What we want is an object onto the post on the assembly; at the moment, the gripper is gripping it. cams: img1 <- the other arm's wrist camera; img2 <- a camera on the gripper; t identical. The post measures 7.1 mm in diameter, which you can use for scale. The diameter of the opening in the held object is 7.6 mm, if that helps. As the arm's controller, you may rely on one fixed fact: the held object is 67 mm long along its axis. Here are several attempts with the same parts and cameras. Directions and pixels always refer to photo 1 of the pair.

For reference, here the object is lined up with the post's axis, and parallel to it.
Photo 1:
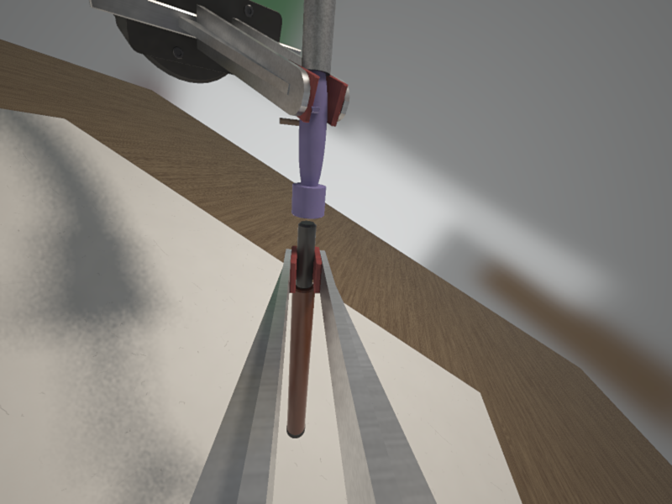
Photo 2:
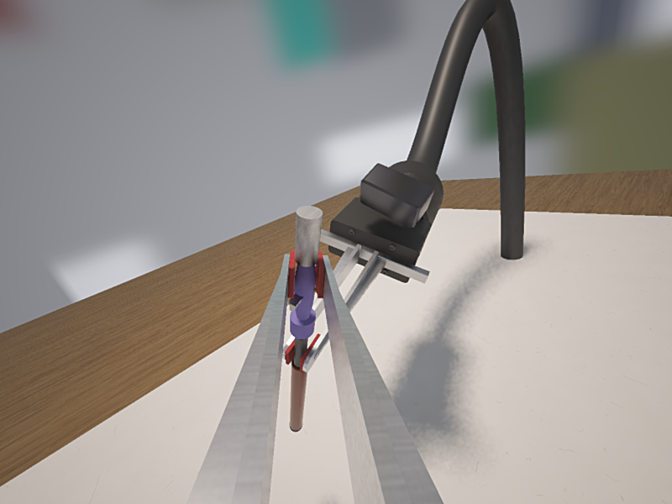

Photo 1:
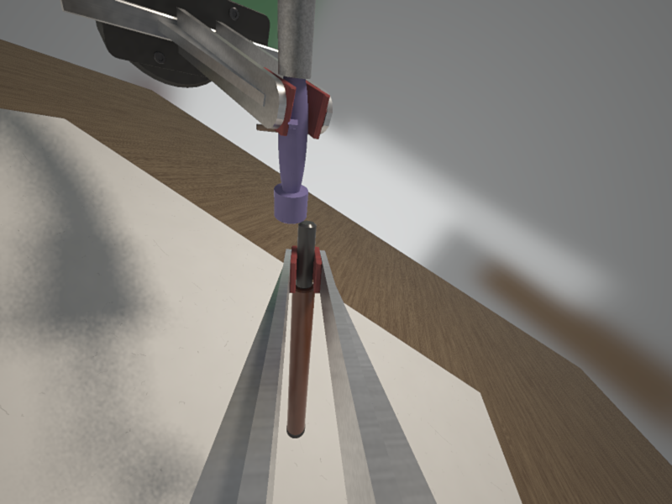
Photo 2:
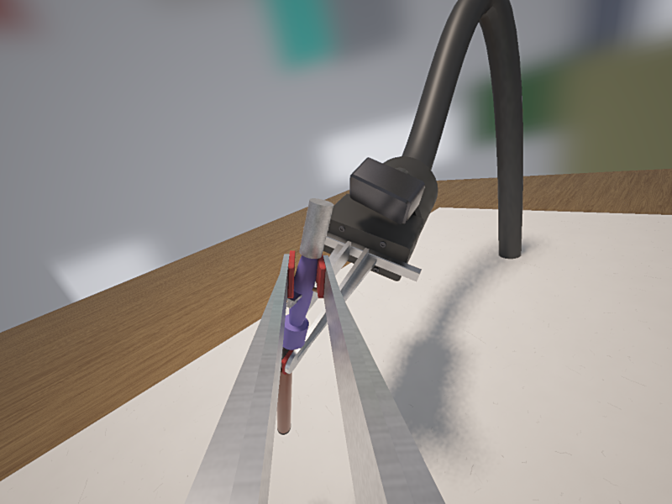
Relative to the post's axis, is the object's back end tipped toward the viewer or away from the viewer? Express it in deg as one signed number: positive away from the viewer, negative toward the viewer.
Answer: -16
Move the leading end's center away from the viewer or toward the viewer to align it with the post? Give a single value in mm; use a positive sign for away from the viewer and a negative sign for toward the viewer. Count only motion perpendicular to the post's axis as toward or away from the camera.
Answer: -2.3
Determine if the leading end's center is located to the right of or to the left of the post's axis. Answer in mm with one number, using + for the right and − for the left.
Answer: -6.6
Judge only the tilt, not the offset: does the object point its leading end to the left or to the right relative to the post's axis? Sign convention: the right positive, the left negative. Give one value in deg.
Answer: 0
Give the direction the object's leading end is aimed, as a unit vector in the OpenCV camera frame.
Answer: [-0.13, 0.78, 0.62]

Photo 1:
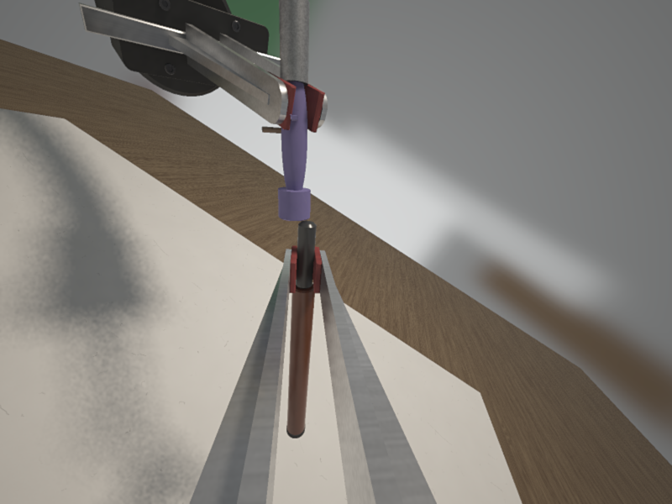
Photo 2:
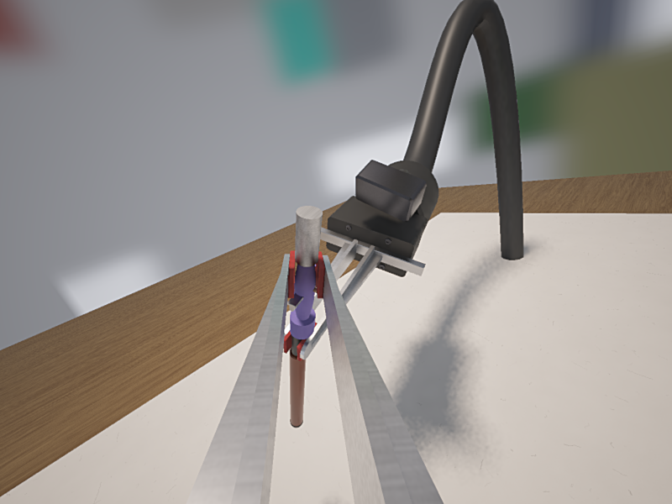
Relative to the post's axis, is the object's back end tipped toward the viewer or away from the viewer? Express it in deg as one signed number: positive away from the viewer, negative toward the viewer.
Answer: +1
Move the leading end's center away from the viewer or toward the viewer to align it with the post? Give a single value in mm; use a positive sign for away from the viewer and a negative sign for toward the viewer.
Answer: -4.3
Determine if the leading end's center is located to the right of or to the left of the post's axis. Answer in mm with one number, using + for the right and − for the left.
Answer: -5.1
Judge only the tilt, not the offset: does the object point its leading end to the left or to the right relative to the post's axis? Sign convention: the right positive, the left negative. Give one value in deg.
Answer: +2
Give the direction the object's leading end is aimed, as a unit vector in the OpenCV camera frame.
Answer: [-0.06, 0.93, 0.37]
